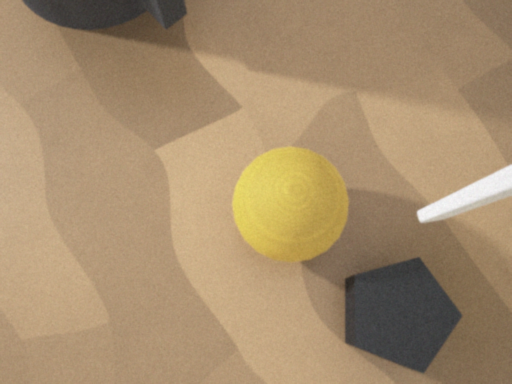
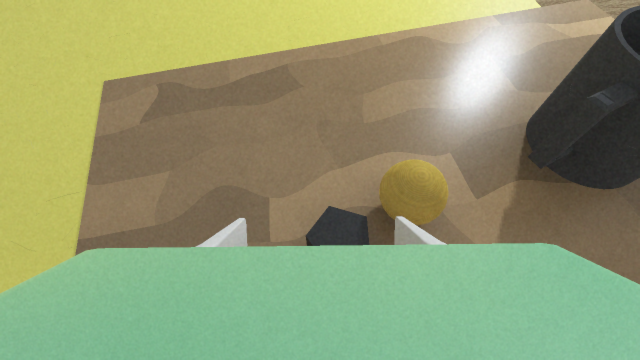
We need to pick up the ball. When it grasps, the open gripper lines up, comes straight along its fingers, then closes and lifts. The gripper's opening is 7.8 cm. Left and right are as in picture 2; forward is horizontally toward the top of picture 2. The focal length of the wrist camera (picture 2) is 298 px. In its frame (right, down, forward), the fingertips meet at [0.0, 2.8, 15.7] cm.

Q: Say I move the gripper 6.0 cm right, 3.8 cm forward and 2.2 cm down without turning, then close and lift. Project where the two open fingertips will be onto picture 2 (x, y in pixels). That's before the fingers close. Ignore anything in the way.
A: [353, 190] and [472, 188]

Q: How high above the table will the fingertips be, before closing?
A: 2.8 cm

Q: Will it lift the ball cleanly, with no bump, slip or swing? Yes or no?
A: Yes

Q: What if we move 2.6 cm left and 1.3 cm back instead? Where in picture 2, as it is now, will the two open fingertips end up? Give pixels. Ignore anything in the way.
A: [192, 258] and [346, 256]

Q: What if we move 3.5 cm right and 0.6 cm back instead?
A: [313, 243] and [464, 242]

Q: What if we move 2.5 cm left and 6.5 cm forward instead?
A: [221, 136] and [343, 135]

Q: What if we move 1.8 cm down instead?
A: [253, 244] and [388, 242]

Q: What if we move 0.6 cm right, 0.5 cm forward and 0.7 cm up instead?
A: [256, 218] and [408, 216]

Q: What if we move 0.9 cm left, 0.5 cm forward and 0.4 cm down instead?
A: [232, 227] and [375, 226]

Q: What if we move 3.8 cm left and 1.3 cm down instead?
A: [184, 241] and [322, 240]
